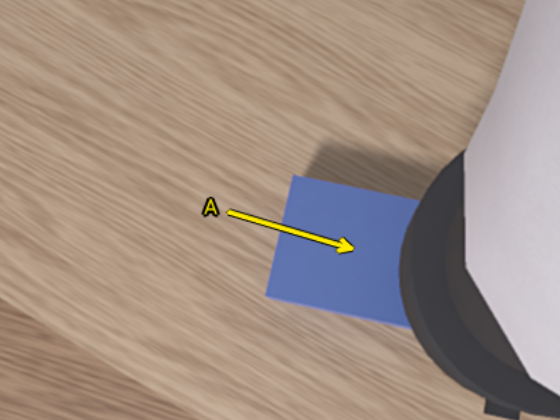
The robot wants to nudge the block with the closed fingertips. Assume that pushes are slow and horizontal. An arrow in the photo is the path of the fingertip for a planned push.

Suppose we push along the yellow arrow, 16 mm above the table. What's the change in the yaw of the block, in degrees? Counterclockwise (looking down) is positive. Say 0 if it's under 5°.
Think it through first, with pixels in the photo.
The push goes from (229, 212) to (351, 248).
In the photo, it goes mostly right.
The center of mass is at (358, 254).
The push's line passes through the center of mass.
Pushing right, through the center of mass, slides it with almost no turn.
Answer: 0
